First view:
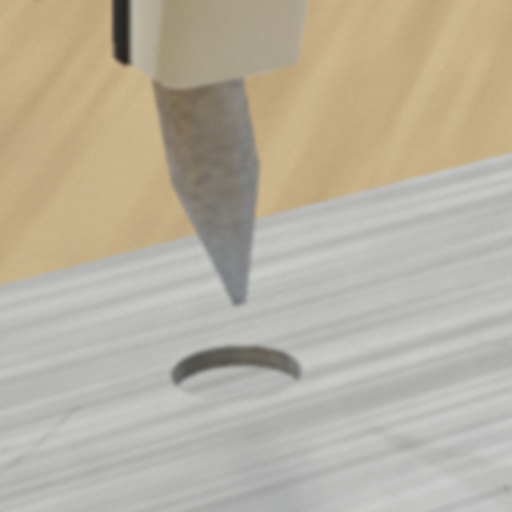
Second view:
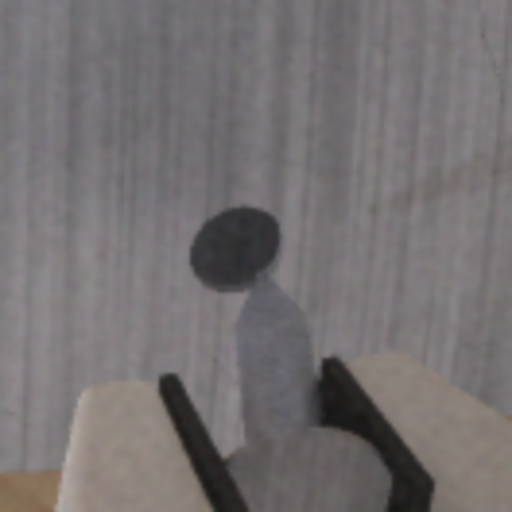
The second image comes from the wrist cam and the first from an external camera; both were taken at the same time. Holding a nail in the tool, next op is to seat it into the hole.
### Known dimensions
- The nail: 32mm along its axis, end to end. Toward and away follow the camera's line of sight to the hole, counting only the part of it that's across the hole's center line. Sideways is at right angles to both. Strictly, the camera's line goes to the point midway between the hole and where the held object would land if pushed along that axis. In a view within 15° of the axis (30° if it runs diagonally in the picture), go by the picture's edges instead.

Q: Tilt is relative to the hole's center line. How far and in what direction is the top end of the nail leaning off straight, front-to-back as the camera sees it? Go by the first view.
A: 6° away from the camera
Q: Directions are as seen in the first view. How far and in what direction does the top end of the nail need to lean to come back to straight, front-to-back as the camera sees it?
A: 6° toward the camera
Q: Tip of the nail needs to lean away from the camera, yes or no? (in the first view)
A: Yes
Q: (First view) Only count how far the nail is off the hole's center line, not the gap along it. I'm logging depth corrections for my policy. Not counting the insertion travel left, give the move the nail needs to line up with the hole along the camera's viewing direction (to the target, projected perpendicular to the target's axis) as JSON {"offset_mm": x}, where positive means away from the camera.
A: {"offset_mm": 0.7}
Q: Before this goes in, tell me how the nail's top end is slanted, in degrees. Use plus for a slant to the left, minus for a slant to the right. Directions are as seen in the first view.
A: +7°
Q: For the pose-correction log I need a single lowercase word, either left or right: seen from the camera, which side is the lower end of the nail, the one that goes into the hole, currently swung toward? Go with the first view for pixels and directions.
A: right
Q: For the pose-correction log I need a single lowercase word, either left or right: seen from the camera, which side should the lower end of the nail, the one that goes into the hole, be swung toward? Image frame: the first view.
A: left
